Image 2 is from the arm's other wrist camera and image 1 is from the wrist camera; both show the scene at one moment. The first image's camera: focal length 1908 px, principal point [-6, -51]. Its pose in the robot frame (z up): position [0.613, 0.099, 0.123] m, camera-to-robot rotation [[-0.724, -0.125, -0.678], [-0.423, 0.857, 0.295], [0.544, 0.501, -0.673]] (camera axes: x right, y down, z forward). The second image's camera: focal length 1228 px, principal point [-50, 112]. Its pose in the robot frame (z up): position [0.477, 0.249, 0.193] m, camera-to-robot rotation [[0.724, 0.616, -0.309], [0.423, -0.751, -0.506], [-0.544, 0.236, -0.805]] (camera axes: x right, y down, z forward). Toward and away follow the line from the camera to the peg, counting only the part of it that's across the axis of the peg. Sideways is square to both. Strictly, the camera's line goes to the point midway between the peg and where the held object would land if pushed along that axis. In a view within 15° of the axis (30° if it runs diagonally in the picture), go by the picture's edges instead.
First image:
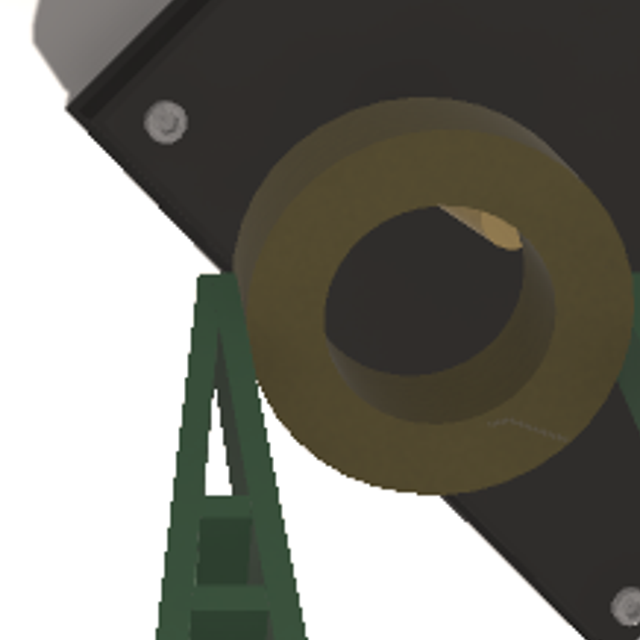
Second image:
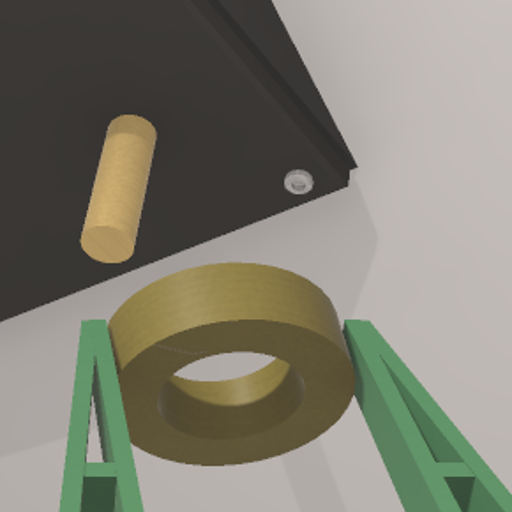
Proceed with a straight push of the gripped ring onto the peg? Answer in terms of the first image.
Not yet. Swing the gripped ring's rear end 8.8° toward the top of the picture and 11.8° further from the camera, pivoting on its leading end. Shift the gripped ring 10.0 mm toward the top of the picture and 14.3 mm further from the camera. Then slide it straight on.
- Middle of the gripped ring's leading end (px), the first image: [414, 273]
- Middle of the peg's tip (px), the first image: [518, 209]
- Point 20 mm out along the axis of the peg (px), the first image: [637, 284]
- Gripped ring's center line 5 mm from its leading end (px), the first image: [427, 295]
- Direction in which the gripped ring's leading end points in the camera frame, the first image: [0.00, -0.20, 0.98]
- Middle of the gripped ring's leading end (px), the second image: [218, 339]
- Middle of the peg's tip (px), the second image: [107, 244]
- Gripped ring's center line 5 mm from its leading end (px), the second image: [225, 369]
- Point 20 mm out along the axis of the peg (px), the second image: [83, 351]
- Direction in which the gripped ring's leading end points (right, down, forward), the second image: [0.00, -0.66, 0.75]
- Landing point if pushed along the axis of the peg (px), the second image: [227, 268]
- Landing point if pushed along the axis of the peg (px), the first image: [349, 223]
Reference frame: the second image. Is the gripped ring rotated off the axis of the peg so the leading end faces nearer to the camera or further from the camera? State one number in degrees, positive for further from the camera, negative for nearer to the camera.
0.4
